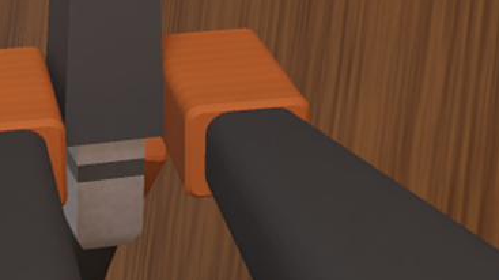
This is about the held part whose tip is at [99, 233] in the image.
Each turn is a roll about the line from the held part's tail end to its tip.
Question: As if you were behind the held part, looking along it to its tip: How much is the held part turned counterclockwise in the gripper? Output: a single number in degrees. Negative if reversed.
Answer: +7
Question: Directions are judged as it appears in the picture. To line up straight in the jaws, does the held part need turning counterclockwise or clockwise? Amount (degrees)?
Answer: clockwise, 7°
